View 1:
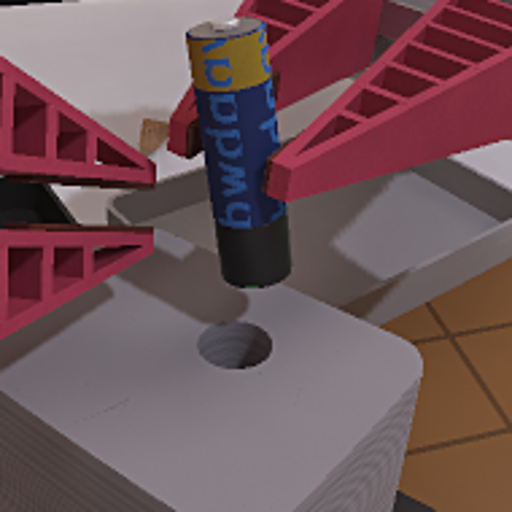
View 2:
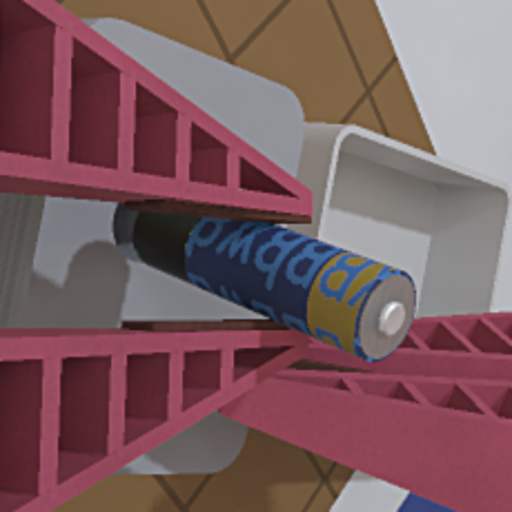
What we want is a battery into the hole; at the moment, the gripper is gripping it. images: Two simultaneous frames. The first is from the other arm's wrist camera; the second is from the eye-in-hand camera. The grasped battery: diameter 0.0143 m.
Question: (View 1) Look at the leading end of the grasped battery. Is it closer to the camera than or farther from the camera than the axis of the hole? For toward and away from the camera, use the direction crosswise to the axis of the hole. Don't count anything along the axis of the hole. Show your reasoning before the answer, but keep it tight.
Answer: View 1: leading end at (257,271), hole at (234,344)
View 2: leading end at (163,227), hole at (144,222)
Let g be the gap along the axis, d the offset away from view 1's camera, and s the offset to the right in view 1
s ≈ 4.0 mm
In view 1 it looks 14.7 mm out along the axis: 0.77 g + 0.64 d - 0.01 s = 14.7
In view 2 it looks 3.3 mm out along the axis: 0.67 g - 0.62 d - 0.41 s = 3.3
Solving: g = 13.6 mm, d = 6.7 mm
Answer: farther

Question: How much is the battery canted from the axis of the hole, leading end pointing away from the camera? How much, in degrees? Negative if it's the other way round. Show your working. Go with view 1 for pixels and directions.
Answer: If it were straight, the battery would be seen about 55° from end-on
It's seen about 60° from end-on
Its tail end leans 60 - 55 = 5° farther from the camera, so its leading end points closer to the camera
Answer: -5

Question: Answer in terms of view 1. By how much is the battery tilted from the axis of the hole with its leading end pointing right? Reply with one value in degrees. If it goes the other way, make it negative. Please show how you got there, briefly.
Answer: Leading end at (257,271)
50 mm back along its center line: (224,27)
If it were straight, that would be at (263,31)
The difference has a component of 38.9 px left
At about 5.72 px/mm, that's 38.9 / 5.72 = 6.8 mm
Its tail end leans asin(6.8 / 50) = 8° that way, so its leading end points right
Answer: 8
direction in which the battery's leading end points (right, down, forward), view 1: [0.16, 0.90, 0.41]
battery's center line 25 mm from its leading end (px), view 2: (265,268)
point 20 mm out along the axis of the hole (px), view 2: (220,234)
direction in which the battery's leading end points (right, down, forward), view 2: [-0.74, -0.28, 0.62]
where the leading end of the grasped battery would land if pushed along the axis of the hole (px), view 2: (112,219)
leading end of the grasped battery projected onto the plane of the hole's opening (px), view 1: (255,324)
